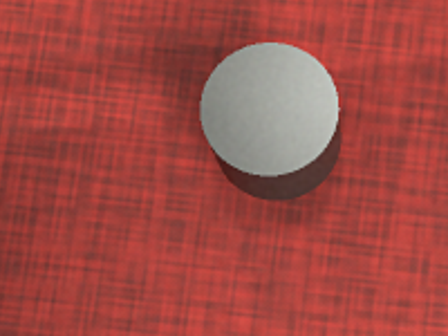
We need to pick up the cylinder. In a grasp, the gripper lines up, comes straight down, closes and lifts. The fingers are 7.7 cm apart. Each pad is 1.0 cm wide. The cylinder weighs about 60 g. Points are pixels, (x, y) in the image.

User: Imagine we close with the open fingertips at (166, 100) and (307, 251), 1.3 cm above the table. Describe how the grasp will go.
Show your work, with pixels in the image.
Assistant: Way in: clear.
The fingers overlap it by 2.4 cm from their tips.
They meet a corner or a slope.
That's too steep for friction to hold.
Answer: It slips out as the fingers close.
